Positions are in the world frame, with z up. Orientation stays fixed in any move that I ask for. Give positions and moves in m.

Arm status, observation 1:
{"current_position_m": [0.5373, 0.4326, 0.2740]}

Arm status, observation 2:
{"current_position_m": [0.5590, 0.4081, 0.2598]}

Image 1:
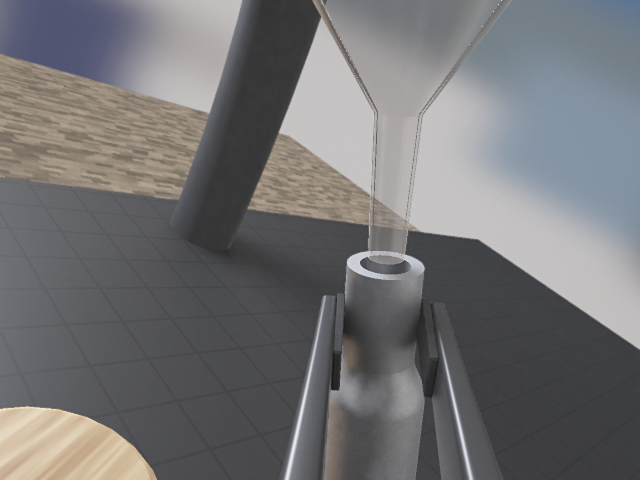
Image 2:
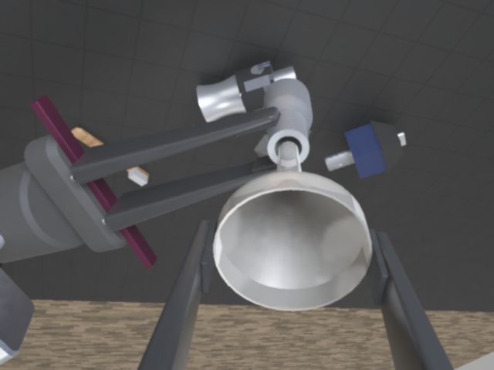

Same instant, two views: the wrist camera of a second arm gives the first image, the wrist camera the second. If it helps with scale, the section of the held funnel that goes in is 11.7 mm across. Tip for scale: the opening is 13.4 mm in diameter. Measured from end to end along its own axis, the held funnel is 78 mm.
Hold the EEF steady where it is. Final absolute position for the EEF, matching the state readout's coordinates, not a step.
[0.5590, 0.4081, 0.2598]
